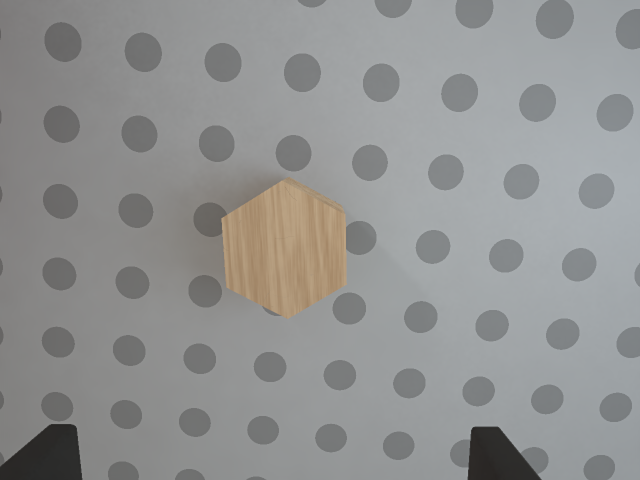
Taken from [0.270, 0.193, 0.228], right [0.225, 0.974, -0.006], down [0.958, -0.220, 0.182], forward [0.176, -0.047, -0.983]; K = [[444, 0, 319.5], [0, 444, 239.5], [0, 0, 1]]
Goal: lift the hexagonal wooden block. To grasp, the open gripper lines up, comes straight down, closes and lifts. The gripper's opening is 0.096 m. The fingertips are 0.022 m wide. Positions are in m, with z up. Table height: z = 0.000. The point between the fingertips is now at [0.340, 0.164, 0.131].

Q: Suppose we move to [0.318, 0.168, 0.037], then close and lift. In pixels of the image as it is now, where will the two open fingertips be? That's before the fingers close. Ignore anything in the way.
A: [184, 277] and [400, 278]

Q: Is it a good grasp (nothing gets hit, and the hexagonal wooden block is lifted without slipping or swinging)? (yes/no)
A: yes

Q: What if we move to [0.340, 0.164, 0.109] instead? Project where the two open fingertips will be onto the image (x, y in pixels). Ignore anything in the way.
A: [120, 414] and [444, 416]

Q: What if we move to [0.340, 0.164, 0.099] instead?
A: [134, 395] and [437, 397]

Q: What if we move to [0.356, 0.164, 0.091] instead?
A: [157, 427] and [439, 429]

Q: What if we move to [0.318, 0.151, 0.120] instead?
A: [27, 375] and [392, 377]

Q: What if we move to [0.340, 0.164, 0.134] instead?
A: [73, 474] and [472, 476]

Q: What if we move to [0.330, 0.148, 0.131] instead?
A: [4, 442] and [395, 444]
